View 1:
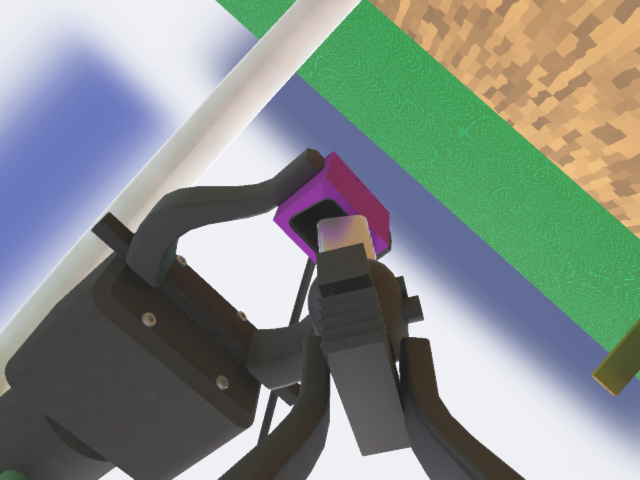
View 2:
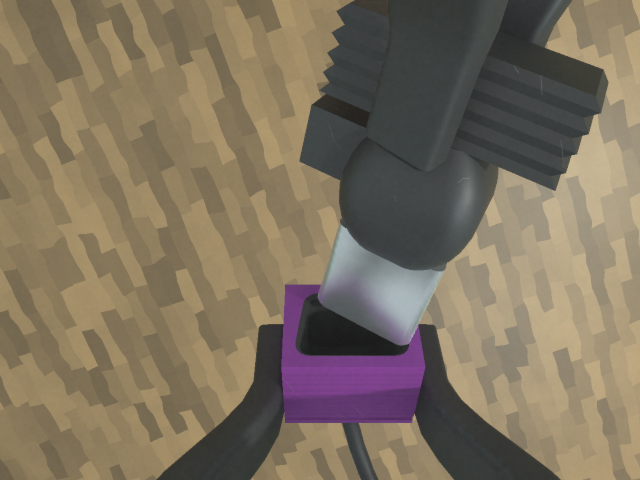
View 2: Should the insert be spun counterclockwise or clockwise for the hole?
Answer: Counterclockwise

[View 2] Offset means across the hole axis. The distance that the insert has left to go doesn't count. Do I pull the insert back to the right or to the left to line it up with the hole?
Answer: left

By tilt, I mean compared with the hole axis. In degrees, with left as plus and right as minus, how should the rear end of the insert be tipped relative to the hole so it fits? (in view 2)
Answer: +11°

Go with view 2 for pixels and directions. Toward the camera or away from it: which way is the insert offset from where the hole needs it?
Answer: Away

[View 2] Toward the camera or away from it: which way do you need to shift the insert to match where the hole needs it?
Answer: Toward

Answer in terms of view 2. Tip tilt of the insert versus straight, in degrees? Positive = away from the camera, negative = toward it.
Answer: -4°
